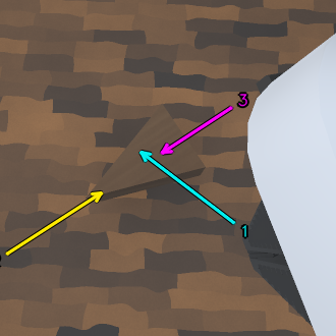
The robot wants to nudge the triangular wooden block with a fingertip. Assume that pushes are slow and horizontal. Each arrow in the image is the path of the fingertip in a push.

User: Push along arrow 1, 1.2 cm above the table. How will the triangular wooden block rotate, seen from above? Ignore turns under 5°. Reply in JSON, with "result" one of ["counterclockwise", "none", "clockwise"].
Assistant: {"result": "counterclockwise"}
